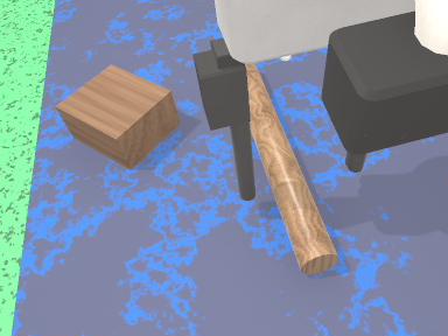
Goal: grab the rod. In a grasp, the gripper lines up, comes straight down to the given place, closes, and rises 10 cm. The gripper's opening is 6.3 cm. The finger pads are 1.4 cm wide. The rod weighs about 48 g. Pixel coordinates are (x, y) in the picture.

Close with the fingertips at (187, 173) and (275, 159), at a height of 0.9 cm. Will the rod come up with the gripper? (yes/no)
no
